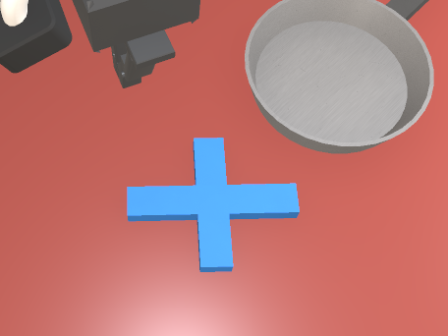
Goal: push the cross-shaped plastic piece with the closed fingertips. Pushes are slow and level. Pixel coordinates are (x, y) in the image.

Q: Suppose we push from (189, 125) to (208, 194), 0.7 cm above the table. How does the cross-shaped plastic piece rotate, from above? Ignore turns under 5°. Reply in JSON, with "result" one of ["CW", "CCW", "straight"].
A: {"result": "straight"}
